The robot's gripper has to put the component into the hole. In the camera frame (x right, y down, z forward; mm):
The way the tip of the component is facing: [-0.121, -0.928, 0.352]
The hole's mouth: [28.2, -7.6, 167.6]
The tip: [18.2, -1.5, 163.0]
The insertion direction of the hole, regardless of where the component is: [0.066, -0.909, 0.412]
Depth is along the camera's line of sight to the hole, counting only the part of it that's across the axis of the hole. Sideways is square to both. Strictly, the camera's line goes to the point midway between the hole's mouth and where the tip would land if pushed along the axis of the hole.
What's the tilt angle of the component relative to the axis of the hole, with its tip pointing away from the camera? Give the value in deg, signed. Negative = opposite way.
-5.0
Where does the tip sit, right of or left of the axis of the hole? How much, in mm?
Left, 9 mm
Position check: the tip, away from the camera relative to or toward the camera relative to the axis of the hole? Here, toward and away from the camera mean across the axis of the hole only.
Toward
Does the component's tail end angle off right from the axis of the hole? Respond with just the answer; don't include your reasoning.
Yes
